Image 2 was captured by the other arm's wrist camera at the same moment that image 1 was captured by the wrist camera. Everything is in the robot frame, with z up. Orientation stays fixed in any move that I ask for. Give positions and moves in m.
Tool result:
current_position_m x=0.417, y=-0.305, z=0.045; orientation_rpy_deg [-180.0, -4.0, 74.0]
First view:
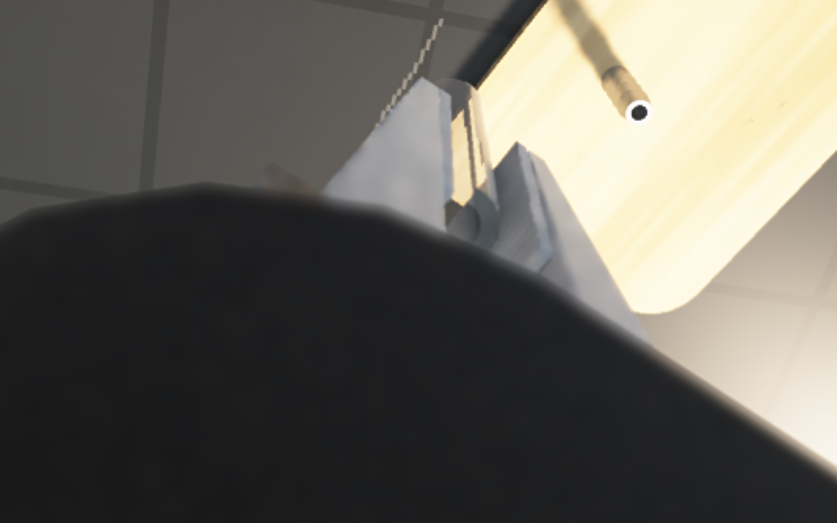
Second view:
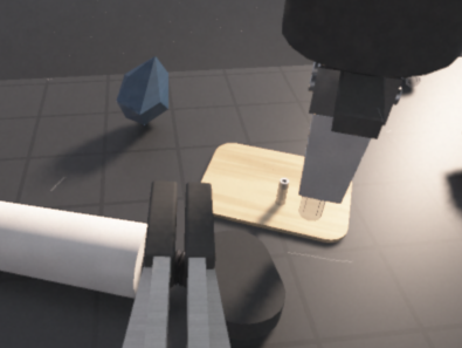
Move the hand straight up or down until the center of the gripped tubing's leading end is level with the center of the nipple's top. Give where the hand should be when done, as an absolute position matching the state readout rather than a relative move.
x=0.417, y=-0.305, z=0.036
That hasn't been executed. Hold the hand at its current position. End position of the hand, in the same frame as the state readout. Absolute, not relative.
x=0.417, y=-0.305, z=0.045
